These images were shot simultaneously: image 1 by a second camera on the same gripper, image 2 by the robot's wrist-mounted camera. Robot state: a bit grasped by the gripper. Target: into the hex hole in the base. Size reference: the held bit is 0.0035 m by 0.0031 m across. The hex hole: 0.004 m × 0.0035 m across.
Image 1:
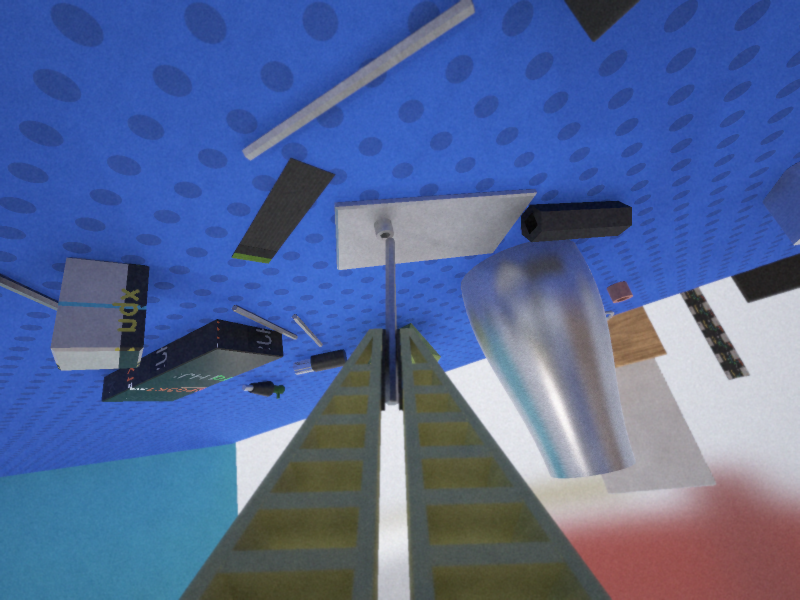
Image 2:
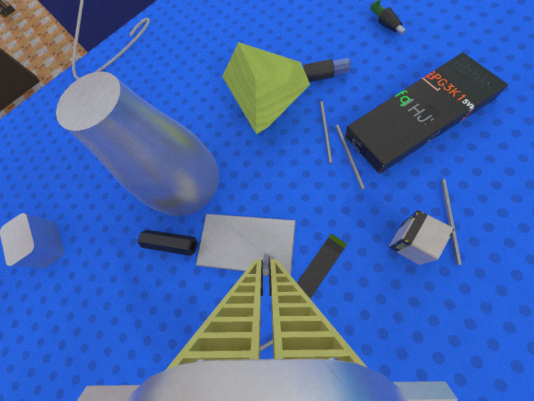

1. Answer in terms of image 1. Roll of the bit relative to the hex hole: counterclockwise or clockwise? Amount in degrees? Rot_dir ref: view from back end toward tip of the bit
Hard to tell from this view: probably between 45° clockwise and 1° counterclockwise. A closer look or another angle would help.
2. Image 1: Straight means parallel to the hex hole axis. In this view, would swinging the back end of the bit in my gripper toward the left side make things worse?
Yes
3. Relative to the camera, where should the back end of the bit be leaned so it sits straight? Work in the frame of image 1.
Away from the camera
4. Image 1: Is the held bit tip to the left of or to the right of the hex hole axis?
Right
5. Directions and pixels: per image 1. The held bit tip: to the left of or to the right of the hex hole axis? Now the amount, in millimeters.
Right, 1.4 mm
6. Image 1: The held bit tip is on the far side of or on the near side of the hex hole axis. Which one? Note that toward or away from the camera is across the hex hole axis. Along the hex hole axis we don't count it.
Far side
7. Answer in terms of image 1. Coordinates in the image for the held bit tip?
(390, 240)
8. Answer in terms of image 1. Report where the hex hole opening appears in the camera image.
(385, 235)
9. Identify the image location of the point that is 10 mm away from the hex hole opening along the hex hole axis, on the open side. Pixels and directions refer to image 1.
(390, 258)
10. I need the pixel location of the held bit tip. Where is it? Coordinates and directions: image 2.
(265, 255)
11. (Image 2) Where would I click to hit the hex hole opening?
(268, 258)
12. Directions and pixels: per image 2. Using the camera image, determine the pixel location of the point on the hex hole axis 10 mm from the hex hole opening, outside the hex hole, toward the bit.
(265, 257)
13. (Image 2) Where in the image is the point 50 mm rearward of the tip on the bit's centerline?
(265, 267)
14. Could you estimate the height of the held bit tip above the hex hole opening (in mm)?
0.9 mm
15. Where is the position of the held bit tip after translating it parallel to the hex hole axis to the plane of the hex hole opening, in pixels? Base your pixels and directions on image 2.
(266, 255)
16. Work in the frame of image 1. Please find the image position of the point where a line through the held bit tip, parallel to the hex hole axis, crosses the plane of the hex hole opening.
(389, 238)
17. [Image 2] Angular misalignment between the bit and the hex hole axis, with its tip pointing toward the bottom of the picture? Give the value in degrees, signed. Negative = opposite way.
-15
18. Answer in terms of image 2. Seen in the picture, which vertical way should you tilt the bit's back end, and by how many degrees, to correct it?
Up, 15°
